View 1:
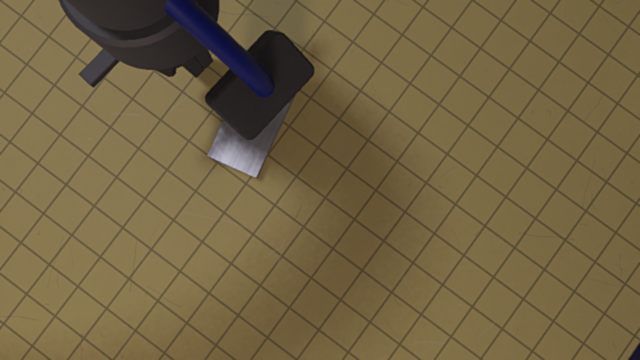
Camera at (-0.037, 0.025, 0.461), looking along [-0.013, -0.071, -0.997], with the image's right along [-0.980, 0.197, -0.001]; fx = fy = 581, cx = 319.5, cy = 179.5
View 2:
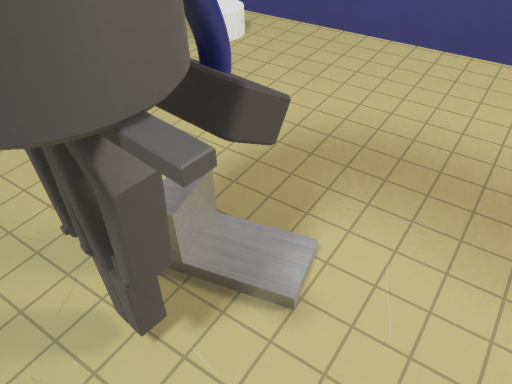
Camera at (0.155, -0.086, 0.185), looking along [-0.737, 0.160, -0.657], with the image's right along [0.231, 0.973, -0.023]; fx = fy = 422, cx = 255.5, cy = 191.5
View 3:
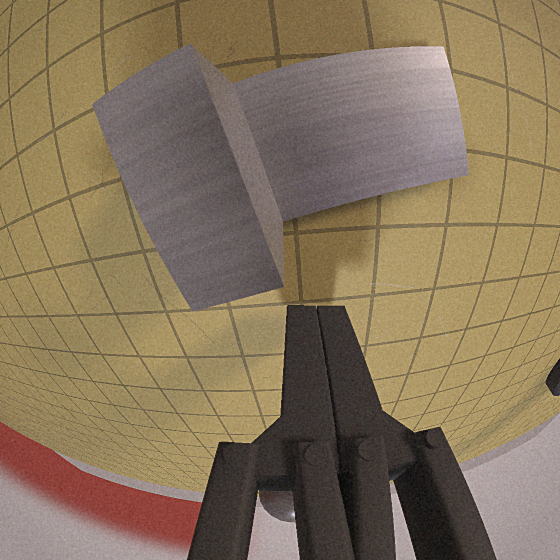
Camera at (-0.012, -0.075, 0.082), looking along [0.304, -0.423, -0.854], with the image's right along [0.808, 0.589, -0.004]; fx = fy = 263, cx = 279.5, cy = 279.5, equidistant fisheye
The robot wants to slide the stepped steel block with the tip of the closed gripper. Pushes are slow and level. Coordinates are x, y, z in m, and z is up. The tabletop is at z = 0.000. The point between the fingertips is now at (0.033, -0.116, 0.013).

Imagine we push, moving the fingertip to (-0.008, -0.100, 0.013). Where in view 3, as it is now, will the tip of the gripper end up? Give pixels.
(239, 218)

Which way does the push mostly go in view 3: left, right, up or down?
up

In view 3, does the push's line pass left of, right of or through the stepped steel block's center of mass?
Left of it

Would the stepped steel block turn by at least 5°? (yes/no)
yes
